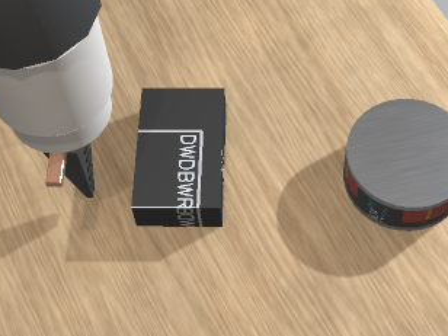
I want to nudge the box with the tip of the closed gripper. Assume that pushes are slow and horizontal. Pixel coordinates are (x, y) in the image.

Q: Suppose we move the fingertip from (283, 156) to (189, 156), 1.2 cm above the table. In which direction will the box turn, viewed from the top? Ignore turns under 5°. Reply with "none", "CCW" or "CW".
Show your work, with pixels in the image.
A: In the image, it goes mostly left.
The center of mass is at (181, 156).
The push's line passes through the center of mass.
Pushing left, through the center of mass, slides it with almost no turn.
Answer: none
